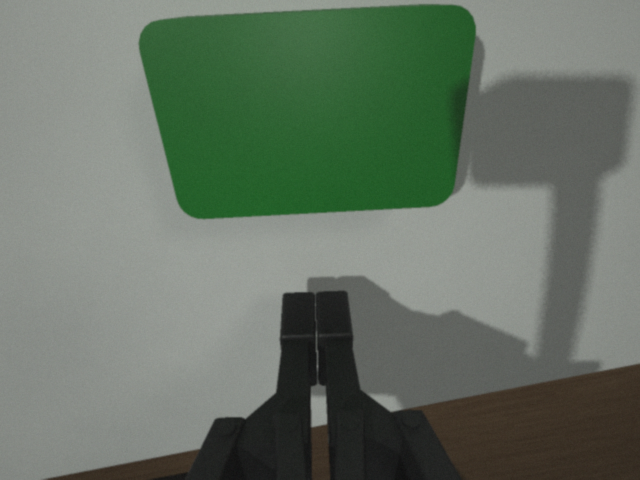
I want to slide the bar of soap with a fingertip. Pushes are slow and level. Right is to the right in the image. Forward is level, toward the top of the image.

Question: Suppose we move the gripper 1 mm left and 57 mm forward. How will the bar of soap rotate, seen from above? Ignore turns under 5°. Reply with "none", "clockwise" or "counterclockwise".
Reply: none
